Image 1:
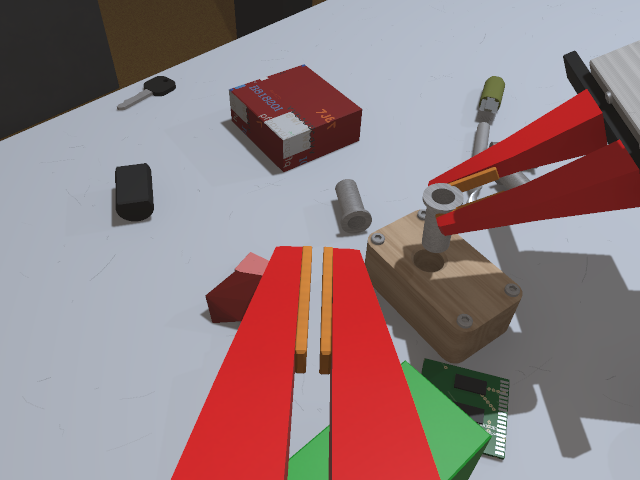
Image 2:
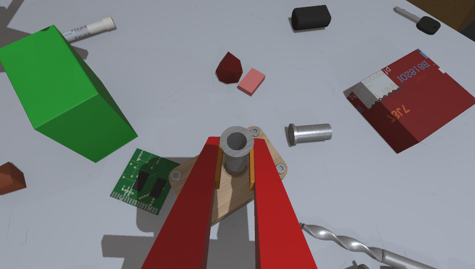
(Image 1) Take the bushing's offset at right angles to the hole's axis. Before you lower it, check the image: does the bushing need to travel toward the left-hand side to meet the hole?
Yes
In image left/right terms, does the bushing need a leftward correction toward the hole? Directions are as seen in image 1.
Yes
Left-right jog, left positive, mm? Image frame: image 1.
1.1 mm
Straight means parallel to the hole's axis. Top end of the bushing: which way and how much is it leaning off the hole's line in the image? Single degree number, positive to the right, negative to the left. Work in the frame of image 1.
-3°
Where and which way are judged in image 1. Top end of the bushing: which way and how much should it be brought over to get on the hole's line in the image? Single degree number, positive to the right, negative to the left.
3°
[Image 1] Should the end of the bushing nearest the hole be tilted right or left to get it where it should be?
left
